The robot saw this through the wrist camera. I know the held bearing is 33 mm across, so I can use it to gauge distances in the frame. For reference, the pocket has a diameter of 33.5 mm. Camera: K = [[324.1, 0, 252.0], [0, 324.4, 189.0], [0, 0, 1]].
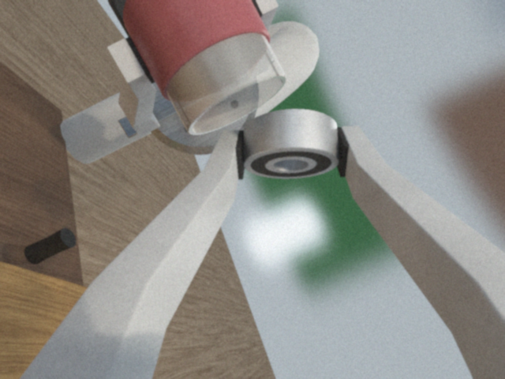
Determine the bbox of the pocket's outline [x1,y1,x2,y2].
[192, 78, 282, 132]

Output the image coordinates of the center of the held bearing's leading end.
(289, 131)

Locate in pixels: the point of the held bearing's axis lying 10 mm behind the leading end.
(290, 157)

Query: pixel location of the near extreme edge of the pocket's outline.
(228, 96)

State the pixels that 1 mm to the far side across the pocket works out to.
0.7

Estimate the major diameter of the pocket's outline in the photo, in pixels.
102

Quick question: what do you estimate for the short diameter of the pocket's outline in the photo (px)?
24

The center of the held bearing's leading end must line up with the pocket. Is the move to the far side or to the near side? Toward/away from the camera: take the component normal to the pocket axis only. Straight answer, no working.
Near side

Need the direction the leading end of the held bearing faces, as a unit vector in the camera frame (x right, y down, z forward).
[0.00, -0.97, 0.25]

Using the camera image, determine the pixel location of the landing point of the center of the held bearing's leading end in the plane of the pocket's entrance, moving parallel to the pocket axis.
(270, 96)

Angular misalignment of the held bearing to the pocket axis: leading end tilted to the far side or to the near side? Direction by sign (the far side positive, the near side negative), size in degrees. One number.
+20

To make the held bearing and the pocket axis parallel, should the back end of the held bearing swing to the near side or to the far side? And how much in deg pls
20° to the far side

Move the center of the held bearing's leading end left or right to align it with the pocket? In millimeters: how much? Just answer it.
12 mm left

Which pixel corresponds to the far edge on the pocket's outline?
(244, 115)

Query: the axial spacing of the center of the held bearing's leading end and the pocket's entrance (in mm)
14

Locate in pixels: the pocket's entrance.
(237, 107)
